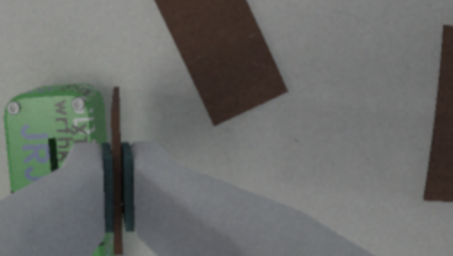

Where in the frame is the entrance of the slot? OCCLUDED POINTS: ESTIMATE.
x=56, y=184
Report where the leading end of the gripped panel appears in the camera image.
x=117, y=134
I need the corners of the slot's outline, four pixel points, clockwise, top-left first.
x=47, y=138, x=56, y=137, x=64, y=229, x=56, y=230
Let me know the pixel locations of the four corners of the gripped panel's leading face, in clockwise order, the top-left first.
x=113, y=86, x=119, y=86, x=121, y=182, x=115, y=182
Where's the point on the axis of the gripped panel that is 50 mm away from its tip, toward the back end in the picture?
x=117, y=158
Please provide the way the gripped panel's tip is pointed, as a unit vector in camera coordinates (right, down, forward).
[0.01, -0.11, 0.99]
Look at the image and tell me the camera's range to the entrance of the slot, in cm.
25.7 cm
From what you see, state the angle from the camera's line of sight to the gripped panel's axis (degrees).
9°
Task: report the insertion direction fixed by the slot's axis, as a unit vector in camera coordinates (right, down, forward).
[0.11, -0.11, 0.99]
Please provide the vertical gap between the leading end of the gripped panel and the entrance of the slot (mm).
5.4 mm
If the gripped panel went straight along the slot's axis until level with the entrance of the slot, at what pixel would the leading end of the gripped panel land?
x=118, y=132
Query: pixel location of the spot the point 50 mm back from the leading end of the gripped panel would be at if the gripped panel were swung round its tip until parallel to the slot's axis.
x=102, y=159
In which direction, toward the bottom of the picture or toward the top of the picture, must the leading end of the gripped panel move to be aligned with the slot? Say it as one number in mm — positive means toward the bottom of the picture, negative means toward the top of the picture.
22.1
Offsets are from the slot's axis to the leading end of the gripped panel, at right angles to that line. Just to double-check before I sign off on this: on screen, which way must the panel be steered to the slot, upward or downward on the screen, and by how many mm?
Downward, 22.1 mm
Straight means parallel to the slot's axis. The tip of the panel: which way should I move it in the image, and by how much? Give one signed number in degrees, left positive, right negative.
-5°
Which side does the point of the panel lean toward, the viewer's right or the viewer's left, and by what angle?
The viewer's left, 5°
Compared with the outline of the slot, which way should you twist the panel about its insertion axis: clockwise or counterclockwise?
Twist it counterclockwise.
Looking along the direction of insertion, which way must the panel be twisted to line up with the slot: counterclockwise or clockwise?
counterclockwise
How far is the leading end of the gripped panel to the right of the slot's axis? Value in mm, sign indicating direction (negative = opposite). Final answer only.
25.8
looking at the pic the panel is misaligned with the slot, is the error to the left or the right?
to the right
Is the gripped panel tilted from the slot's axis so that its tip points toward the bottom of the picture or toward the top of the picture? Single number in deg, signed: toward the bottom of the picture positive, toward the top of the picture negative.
0
